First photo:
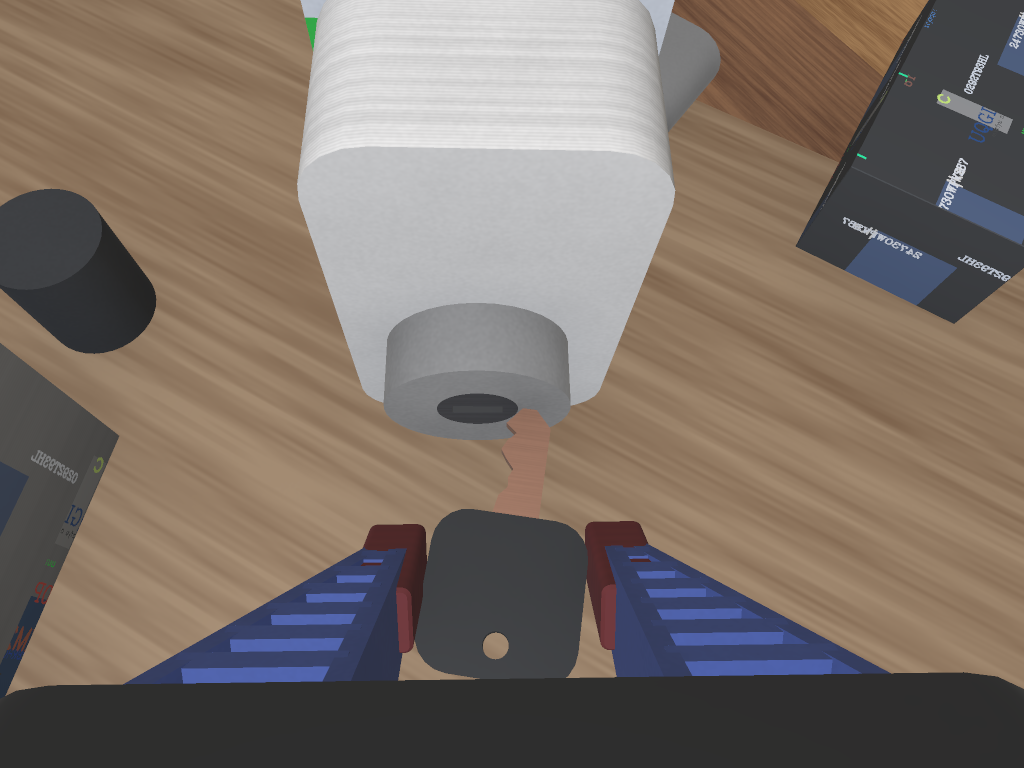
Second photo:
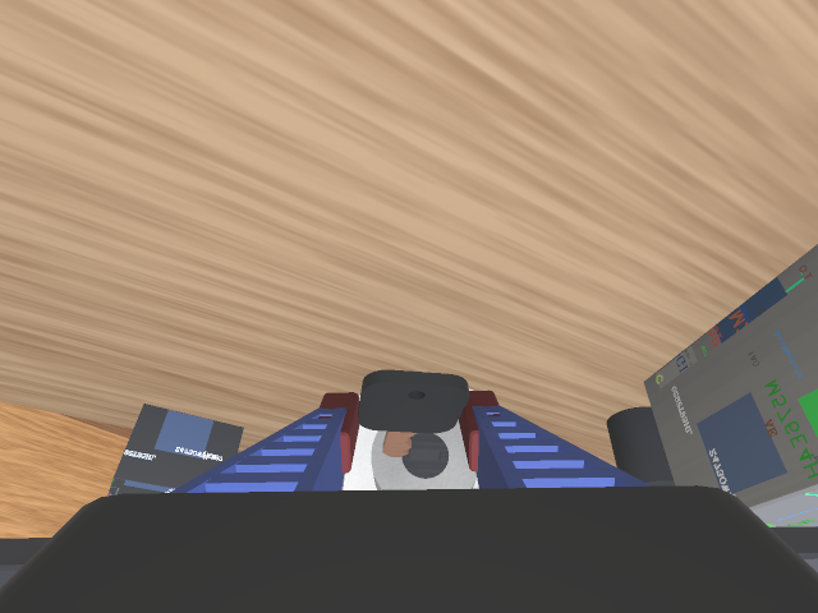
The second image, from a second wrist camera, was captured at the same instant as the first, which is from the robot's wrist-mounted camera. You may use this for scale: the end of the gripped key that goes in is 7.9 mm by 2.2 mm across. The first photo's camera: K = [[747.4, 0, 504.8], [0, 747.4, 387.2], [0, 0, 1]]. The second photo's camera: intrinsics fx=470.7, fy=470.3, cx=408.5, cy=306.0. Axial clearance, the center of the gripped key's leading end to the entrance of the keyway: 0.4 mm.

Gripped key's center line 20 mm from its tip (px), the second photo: [404, 423]
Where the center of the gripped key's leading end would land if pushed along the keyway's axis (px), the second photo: [394, 454]
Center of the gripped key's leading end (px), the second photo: [394, 453]
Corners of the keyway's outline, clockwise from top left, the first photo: [451, 405], [503, 406], [502, 412], [452, 412]
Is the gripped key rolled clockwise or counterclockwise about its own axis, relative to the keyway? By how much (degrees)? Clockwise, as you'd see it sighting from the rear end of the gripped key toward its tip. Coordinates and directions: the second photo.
3° counterclockwise
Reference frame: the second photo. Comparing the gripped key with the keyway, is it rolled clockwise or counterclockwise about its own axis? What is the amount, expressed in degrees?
3° counterclockwise
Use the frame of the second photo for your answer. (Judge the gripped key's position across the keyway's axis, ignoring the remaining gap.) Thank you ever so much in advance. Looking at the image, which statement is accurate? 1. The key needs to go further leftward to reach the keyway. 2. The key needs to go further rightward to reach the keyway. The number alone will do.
2
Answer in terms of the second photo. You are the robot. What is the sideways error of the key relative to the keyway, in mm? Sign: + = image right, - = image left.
-9 mm
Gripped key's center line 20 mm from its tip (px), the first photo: [512, 526]
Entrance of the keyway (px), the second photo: [425, 454]
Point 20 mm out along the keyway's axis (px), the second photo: [426, 426]
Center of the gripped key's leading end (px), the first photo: [529, 411]
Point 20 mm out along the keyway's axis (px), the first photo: [477, 525]
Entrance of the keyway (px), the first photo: [477, 409]
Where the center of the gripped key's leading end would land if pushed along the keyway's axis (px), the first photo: [529, 409]
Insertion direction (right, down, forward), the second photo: [0.00, 0.61, 0.79]
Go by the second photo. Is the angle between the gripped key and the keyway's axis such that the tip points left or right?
Left
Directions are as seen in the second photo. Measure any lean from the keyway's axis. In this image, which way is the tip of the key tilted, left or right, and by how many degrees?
Left, 9 degrees
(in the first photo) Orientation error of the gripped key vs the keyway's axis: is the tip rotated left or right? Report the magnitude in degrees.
9° right
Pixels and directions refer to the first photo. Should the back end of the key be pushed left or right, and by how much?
Right, 9°
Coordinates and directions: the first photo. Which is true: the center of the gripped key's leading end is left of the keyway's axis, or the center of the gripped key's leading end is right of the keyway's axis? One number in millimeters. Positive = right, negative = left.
9
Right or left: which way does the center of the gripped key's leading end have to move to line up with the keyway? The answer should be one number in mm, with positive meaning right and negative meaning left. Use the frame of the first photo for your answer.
-9
